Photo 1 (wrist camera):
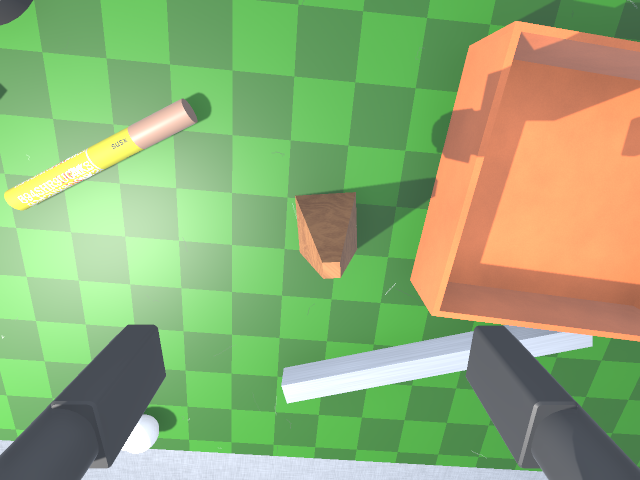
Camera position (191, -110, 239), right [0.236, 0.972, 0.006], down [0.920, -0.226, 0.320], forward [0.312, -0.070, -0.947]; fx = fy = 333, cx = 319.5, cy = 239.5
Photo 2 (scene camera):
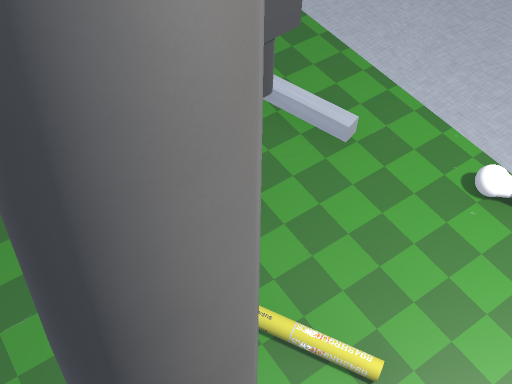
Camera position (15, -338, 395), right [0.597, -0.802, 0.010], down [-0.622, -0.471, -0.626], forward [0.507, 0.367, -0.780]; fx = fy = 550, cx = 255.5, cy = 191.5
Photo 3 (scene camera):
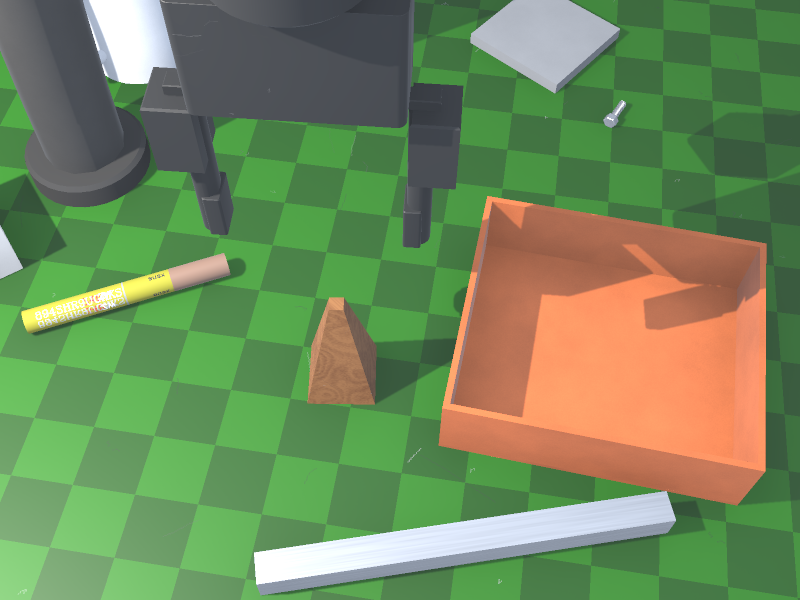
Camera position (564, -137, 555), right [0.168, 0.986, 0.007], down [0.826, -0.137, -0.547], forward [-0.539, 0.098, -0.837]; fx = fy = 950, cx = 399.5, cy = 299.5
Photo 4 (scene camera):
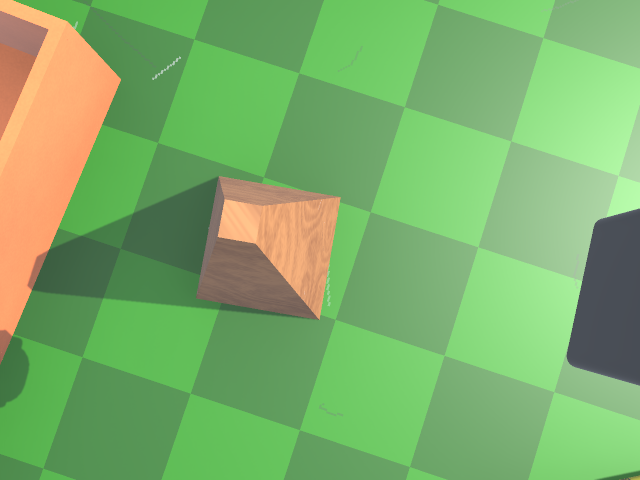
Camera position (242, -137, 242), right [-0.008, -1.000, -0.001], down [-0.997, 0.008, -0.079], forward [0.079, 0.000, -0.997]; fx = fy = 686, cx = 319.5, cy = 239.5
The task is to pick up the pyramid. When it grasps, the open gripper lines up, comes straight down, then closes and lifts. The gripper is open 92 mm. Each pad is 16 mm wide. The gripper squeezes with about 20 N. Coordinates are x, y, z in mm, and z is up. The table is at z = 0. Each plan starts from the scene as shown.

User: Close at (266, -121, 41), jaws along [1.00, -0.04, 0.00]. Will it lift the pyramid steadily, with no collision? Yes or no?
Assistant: Yes

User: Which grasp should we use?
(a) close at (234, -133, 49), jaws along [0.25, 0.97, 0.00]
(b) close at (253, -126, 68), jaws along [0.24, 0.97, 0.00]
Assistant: (b)

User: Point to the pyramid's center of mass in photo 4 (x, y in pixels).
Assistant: (262, 241)

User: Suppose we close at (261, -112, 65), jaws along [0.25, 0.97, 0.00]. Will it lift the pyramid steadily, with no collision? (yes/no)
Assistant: yes

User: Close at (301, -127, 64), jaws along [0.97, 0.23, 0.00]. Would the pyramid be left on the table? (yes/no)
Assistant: yes

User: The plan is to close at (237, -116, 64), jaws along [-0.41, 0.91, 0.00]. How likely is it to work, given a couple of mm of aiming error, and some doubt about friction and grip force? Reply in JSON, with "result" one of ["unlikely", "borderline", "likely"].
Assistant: {"result": "unlikely"}

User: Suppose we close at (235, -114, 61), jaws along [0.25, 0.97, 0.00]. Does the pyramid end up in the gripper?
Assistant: No.
